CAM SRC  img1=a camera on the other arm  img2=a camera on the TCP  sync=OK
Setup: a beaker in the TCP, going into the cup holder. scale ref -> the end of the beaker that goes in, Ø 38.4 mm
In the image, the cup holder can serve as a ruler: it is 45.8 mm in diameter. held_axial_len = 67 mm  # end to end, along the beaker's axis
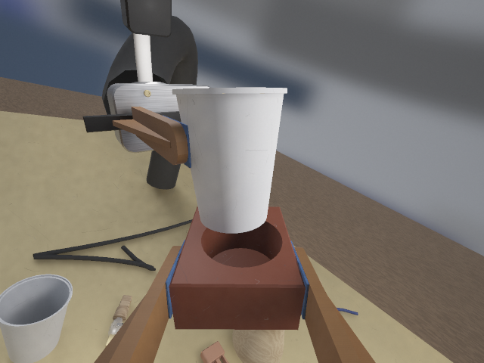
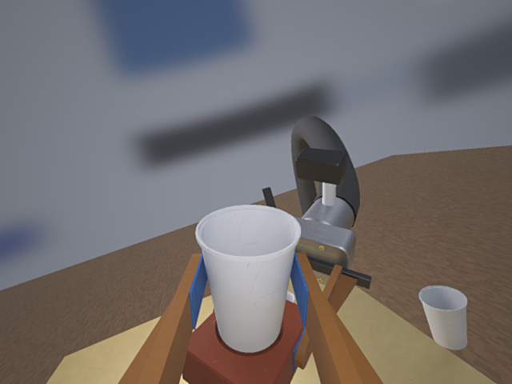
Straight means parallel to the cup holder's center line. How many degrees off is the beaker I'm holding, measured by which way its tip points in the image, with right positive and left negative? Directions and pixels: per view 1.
2°
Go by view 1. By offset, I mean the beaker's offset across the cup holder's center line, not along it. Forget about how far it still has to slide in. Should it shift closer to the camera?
Yes
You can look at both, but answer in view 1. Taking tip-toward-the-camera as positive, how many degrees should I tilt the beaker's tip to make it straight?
-3 degrees
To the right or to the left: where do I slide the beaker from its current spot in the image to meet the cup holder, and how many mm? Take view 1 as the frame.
To the right, 4.9 mm
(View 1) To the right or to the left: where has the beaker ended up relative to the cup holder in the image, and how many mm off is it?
To the left, 4.9 mm
